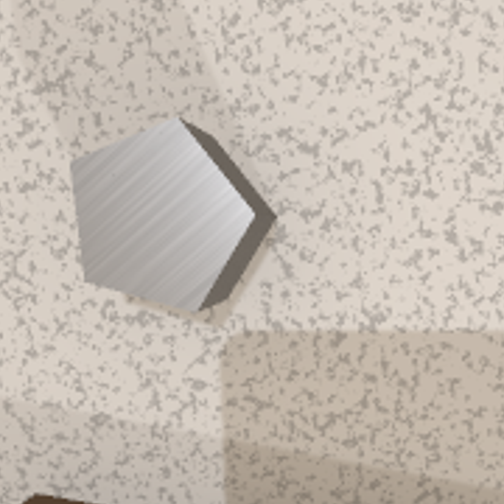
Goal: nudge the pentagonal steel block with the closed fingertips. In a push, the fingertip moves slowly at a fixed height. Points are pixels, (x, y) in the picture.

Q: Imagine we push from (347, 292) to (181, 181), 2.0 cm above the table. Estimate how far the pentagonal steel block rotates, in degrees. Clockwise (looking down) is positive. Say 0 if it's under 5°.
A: -38
